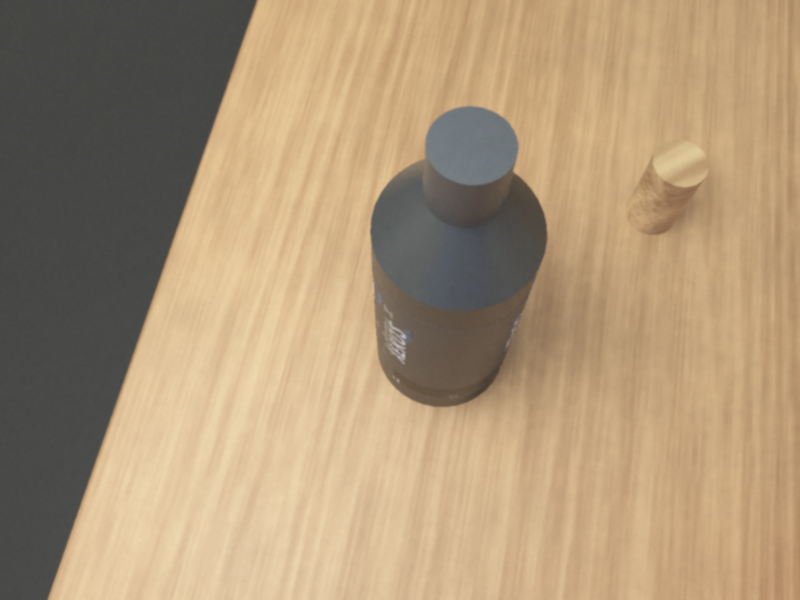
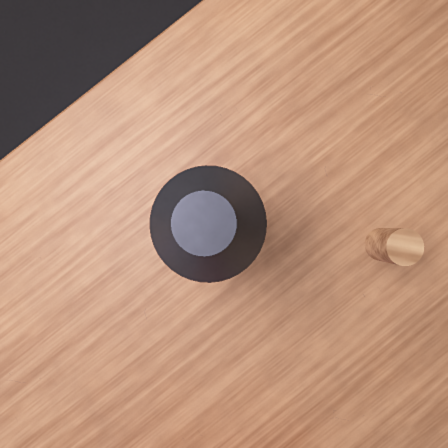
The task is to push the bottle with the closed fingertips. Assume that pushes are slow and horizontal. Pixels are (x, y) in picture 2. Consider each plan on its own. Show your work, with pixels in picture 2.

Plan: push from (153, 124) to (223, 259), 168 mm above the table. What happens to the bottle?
Center of mass: (210, 224)
The push is 168 mm up, and the edge of the base is 32 mm past the center of mass.
Tipping takes table friction over about 0.2, and most tables have more.
Answer: It starts to tip over.

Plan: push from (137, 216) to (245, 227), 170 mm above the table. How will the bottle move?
Center of mass: (210, 224)
The push is 170 mm up, and the edge of the base is 32 mm past the center of mass.
Tipping takes table friction over about 0.2, and most tables have more.
Answer: It starts to tip over.
